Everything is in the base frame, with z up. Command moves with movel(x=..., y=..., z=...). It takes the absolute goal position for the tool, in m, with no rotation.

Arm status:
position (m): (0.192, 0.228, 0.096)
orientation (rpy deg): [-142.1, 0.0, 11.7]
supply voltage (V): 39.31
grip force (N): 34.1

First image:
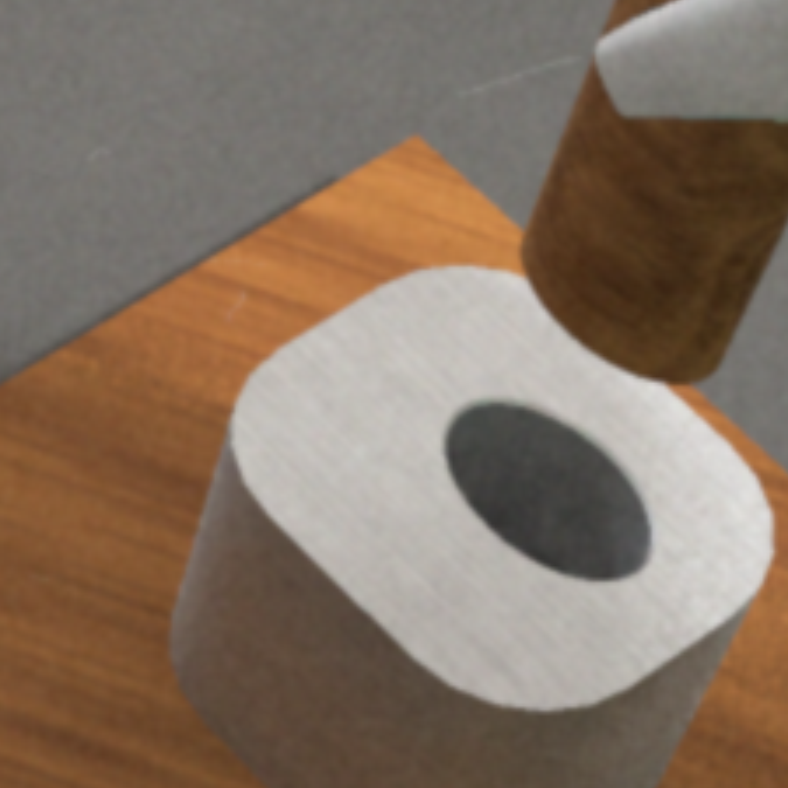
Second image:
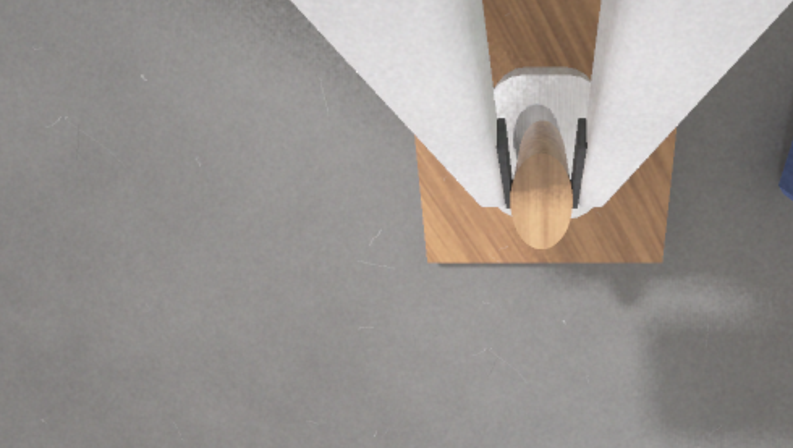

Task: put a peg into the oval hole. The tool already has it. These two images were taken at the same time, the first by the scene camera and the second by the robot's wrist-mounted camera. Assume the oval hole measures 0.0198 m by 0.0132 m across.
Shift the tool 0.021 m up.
movel(x=0.192, y=0.228, z=0.117)
